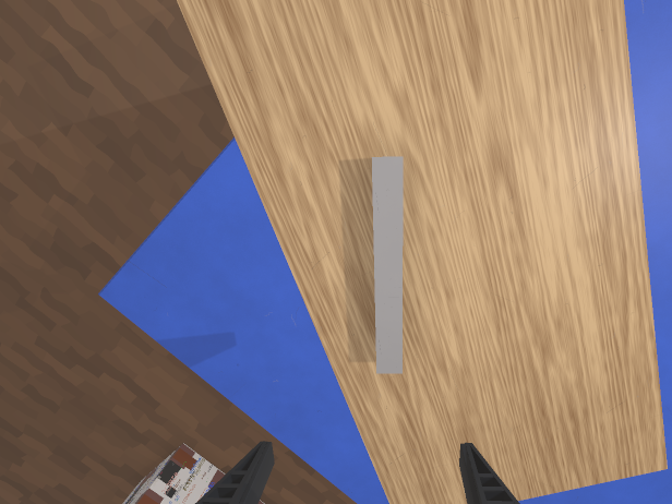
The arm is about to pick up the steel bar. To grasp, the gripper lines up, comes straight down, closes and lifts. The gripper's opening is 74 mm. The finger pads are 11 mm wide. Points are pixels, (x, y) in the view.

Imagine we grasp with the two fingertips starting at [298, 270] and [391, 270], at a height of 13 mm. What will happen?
A finger hits the steel bar on the way in.
